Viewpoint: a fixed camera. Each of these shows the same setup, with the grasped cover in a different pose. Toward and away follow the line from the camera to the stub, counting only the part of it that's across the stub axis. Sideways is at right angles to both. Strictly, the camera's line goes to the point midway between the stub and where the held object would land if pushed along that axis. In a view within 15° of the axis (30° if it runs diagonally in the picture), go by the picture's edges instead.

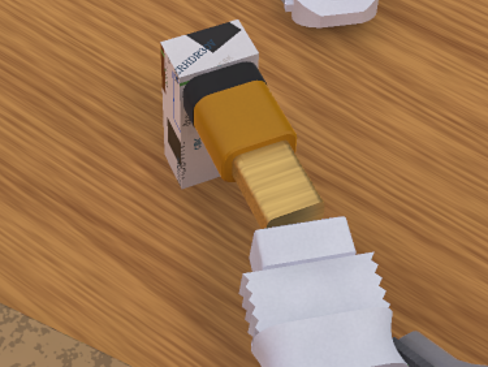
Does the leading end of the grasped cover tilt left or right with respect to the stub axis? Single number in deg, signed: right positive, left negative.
13.3

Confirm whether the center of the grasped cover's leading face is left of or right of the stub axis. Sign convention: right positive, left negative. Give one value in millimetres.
-1.7

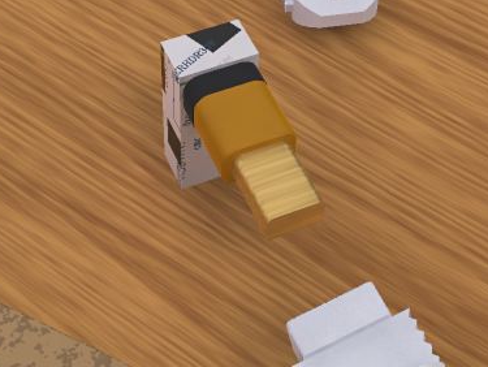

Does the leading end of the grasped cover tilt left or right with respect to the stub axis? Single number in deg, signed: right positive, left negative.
0.0

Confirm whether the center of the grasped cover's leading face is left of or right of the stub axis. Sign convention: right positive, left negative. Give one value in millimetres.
-3.5

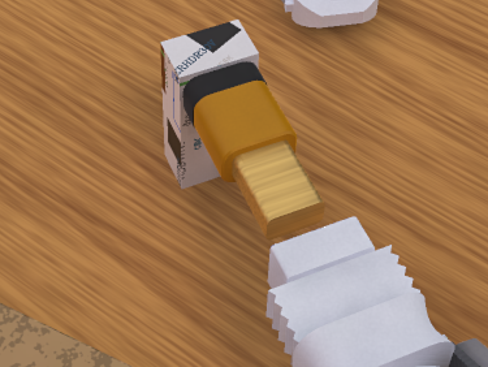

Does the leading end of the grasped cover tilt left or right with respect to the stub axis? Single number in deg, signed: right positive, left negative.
0.0

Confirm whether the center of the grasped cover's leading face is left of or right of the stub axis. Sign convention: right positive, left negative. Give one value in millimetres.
0.0

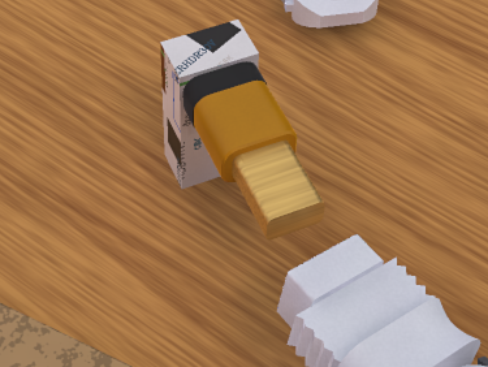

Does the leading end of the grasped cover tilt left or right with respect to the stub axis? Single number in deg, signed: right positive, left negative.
-12.8

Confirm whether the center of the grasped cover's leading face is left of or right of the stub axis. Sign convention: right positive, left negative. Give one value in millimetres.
-1.6

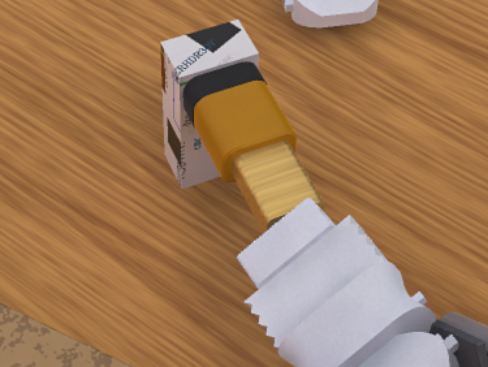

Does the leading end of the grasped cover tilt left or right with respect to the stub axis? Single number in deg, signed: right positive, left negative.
-7.1

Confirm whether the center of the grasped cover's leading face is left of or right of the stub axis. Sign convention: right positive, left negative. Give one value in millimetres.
-4.4

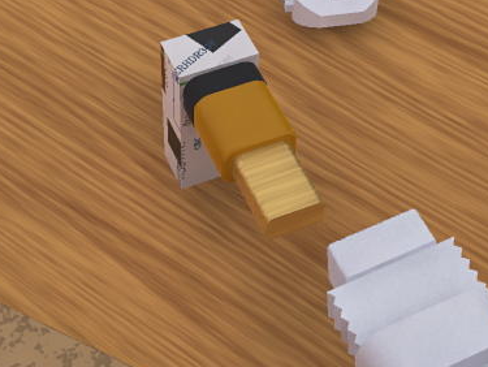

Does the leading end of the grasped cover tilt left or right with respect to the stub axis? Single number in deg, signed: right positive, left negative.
0.2

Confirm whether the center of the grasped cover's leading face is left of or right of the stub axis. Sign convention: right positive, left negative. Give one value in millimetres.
12.6

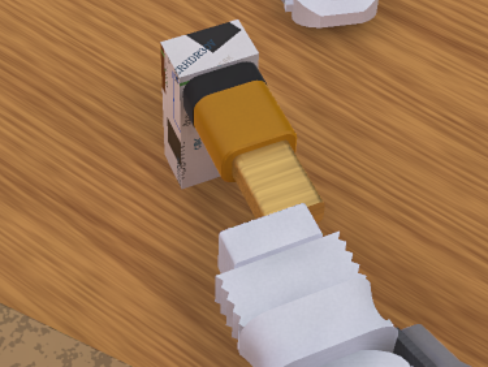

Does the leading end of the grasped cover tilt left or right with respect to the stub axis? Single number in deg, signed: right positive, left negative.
0.2

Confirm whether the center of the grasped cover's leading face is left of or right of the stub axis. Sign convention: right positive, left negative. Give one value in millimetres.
-8.9

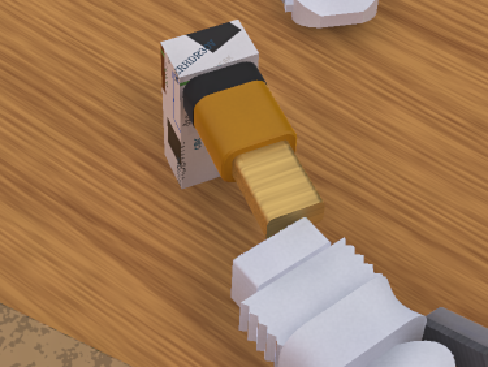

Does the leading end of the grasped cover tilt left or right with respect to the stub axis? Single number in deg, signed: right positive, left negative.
-13.8

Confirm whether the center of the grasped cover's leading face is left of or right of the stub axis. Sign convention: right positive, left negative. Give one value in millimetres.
-10.0
